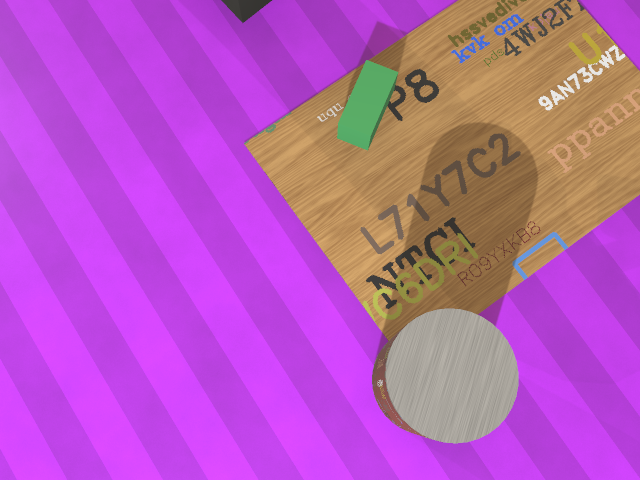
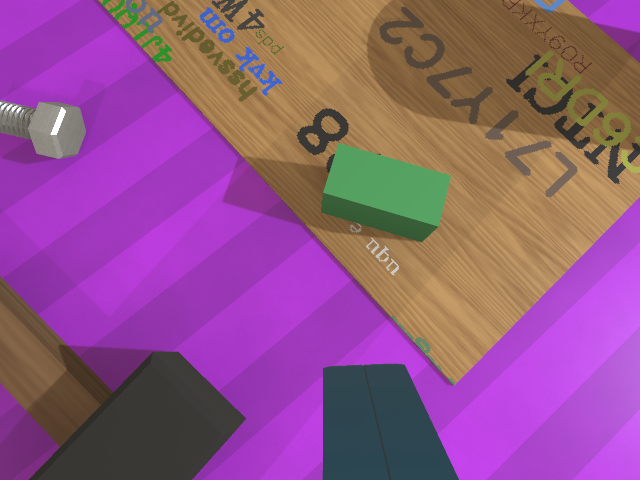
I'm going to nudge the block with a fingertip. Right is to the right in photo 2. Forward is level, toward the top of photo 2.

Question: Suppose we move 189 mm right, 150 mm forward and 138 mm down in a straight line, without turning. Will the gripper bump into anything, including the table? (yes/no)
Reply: yes
